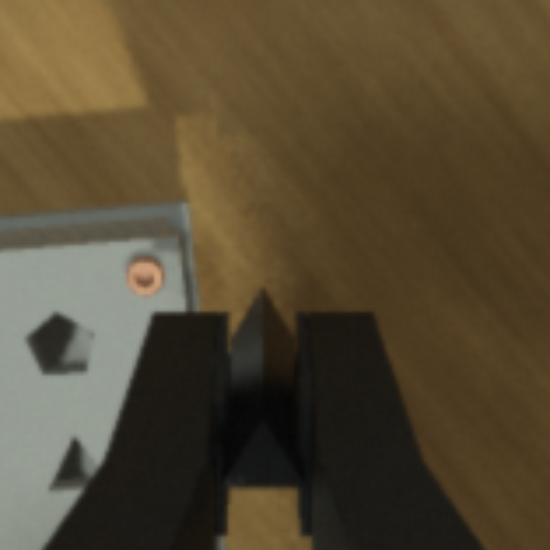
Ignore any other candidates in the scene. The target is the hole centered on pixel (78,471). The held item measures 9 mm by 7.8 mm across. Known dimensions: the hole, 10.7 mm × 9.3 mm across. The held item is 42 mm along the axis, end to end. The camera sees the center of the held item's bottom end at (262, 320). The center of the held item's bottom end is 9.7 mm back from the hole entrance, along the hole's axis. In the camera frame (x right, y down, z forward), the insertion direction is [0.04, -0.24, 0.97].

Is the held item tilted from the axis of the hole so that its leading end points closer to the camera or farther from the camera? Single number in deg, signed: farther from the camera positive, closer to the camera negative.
0.0
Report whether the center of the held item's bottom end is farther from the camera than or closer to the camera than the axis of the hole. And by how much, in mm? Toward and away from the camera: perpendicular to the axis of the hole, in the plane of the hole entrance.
35 mm closer
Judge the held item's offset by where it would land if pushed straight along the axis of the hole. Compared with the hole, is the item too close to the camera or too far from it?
Too close
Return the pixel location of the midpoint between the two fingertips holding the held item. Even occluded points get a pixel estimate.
(262, 373)
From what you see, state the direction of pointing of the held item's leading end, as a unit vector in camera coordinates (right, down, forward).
[0.04, -0.24, 0.97]
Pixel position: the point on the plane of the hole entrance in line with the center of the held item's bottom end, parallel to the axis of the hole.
(262, 297)
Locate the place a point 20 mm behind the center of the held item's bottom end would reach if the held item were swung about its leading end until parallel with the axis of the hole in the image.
(262, 377)
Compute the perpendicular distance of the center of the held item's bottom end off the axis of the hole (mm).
42
